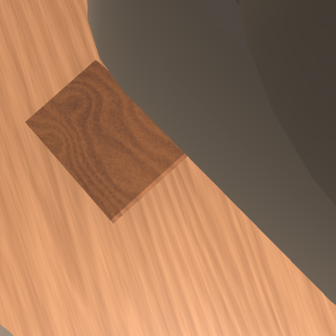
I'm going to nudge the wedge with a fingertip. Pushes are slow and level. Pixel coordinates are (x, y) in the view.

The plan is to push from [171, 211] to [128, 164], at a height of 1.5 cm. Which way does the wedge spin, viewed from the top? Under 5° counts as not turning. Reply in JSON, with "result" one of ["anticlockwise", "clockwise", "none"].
{"result": "none"}
